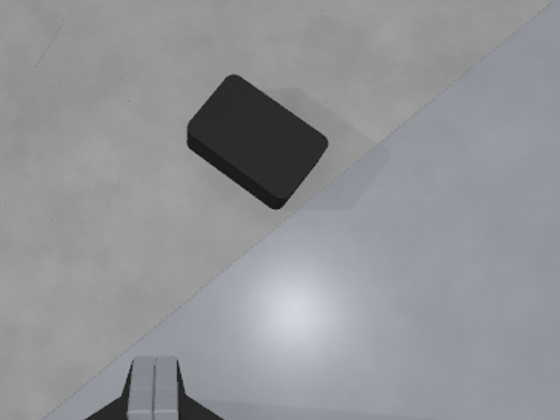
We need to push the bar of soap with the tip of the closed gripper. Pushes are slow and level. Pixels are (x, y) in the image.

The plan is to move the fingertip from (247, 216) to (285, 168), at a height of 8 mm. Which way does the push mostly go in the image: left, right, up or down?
up

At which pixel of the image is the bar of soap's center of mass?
(254, 142)

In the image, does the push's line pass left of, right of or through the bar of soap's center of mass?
Right of it

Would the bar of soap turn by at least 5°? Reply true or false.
true
